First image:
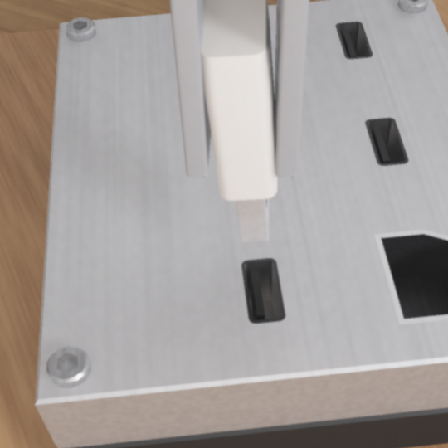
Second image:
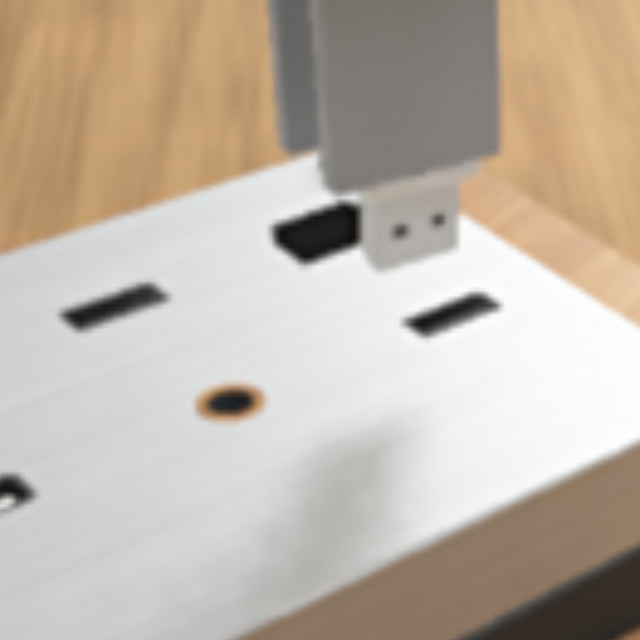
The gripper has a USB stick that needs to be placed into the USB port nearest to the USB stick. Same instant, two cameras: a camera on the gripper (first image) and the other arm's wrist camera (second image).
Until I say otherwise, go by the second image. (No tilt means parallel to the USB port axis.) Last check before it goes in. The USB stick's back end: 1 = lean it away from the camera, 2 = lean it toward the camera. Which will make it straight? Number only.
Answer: 1

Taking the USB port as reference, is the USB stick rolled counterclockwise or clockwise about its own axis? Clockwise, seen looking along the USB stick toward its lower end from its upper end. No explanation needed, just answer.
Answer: Clockwise

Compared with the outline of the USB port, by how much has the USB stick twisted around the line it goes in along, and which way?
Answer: Clockwise, 7°.

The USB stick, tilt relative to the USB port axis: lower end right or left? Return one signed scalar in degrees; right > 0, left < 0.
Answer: -1

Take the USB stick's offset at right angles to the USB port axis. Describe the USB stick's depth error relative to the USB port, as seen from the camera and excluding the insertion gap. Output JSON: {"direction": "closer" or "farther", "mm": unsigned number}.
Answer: {"direction": "closer", "mm": 4}

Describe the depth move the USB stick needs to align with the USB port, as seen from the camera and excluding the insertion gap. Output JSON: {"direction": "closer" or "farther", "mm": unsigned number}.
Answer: {"direction": "farther", "mm": 4}

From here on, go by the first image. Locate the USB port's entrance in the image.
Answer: (262, 289)

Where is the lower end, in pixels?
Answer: (255, 215)

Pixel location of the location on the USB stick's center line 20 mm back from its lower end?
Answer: (245, 119)

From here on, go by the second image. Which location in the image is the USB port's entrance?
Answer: (452, 313)

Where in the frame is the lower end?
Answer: (411, 254)

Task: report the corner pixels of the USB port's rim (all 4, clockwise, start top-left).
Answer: (403, 321), (479, 291), (501, 306), (425, 337)

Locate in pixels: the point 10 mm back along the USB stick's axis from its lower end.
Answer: (410, 189)

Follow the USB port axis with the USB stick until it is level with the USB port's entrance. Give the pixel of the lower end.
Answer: (414, 331)

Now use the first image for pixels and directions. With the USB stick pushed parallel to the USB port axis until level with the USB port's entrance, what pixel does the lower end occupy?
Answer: (255, 260)

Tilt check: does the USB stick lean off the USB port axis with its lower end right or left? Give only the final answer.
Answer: Right

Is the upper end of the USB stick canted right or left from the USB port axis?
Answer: Left
